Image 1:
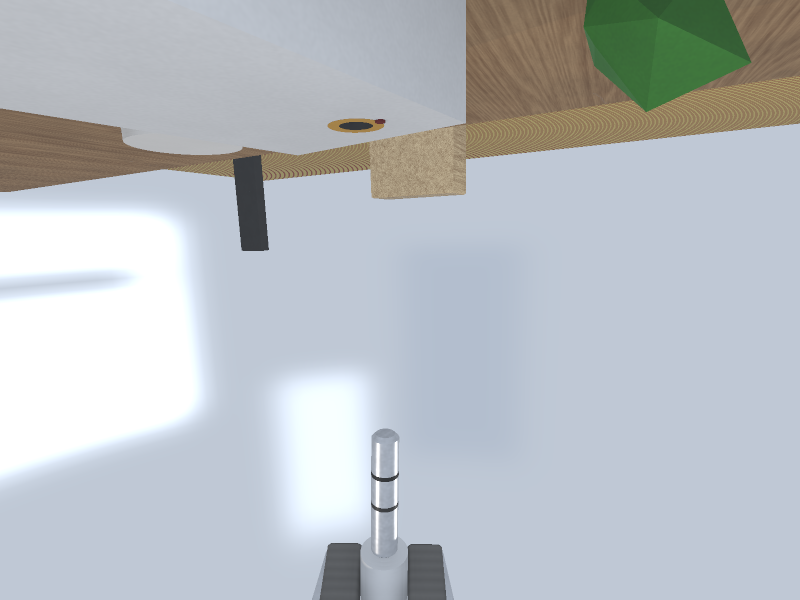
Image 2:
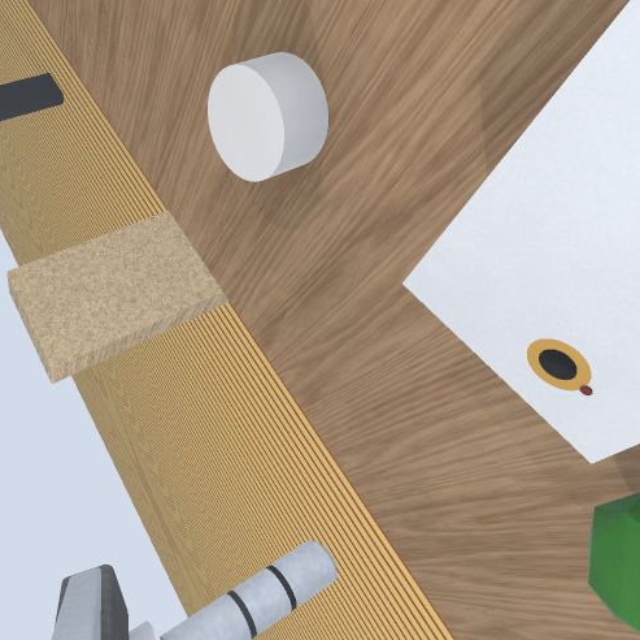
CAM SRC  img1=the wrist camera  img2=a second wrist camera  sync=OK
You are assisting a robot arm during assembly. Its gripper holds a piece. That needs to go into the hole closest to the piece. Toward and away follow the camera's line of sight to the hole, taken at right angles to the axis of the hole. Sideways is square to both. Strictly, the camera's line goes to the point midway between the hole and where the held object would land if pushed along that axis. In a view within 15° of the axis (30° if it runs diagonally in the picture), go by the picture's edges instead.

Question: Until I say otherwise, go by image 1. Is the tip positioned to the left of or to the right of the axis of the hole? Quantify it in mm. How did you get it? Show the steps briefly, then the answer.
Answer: Tip at (385, 433), hole at (356, 125)
Gap along the axis ≈ 65.9 mm
Pushed straight in, it lands at (373, 124)
Its miss has a component of 18.0 px to the right
Scale that way ≈ 5.05 px/mm
Offset = 18.0 / 5.05 = 3.6 mm
Final answer: Right, 3.6 mm

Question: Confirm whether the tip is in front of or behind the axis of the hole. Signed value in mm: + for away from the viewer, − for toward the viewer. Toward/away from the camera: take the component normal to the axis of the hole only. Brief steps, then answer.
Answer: Image 1: tip at (385, 433), hole at (356, 125)
Image 2: tip at (325, 557), hole at (557, 364)
Let g be the gap along the axis, d the offset away from image 1's camera, and s the offset to the right in image 1
s ≈ 3.6 mm
In image 1 it looks 63.9 mm out along the axis: 0.97 g + 0.23 d = 63.9
In image 2 it looks 3.4 mm across the axis (down is positive): -0.65 d + 0.76 s = 3.4
Solving: g = 66.1 mm, d = -1.0 mm
Final answer: -1.0

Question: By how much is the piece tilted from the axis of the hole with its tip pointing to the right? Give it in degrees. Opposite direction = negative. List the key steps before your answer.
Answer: Tip at (385, 433)
30 mm back along its center line: (384, 550)
If it were straight, that would be at (389, 549)
The difference has a component of 5.4 px to the left
At about 4.2 px/mm, that's 5.4 / 4.2 = 1.3 mm
Its back end leans asin(1.3 / 30) = 2° that way, so its tip points to the right
Final answer: 2

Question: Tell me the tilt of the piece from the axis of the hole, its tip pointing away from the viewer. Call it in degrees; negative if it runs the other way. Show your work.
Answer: If it were straight, the piece would be seen about 118° from end-on
It's seen about 118° from end-on
Its back end leans 118 - 118 = 0°
Final answer: 0
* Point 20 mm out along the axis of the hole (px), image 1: (360, 227)
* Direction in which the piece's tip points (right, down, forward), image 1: [0.01, -0.99, -0.16]
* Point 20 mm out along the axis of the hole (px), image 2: (494, 408)
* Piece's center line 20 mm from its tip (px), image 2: (223, 625)
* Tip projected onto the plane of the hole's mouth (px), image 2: (568, 381)

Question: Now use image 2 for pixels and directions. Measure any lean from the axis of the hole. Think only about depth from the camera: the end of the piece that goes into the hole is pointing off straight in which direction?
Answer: Away from the camera

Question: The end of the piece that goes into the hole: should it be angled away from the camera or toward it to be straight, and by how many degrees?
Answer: Toward the camera, 2°
